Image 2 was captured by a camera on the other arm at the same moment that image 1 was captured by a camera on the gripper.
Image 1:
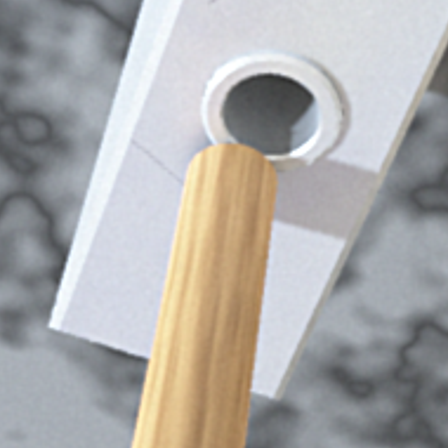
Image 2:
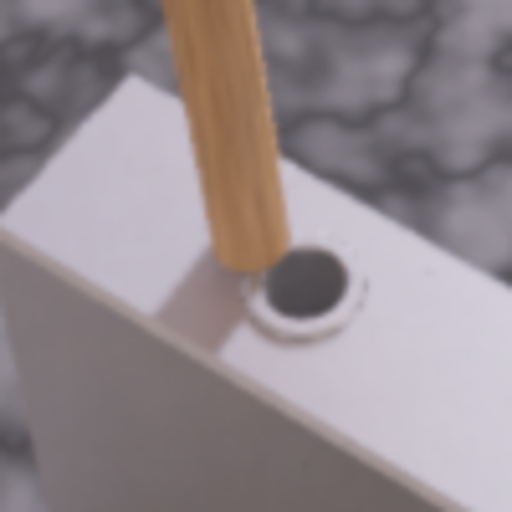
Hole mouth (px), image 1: (271, 116)
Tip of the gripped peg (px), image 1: (232, 180)
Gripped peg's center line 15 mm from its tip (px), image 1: (213, 298)
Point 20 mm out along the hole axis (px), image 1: (248, 267)
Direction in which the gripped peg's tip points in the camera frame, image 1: [0.05, -0.53, 0.84]
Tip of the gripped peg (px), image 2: (251, 238)
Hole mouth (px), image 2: (304, 282)
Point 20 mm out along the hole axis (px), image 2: (289, 152)
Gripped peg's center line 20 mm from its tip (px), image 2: (227, 107)
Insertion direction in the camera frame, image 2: [0.01, 0.74, 0.67]
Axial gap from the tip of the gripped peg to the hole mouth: 0.3 mm
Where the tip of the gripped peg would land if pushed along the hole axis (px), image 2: (251, 239)
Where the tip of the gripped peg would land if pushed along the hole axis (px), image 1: (232, 178)

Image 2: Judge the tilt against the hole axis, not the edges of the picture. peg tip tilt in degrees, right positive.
2

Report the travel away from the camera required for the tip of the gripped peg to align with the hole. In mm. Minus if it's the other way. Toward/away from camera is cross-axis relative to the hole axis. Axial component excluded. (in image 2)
-5.5

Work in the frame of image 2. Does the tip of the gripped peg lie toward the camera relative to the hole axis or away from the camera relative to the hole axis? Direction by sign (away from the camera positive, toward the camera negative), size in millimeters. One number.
5.5
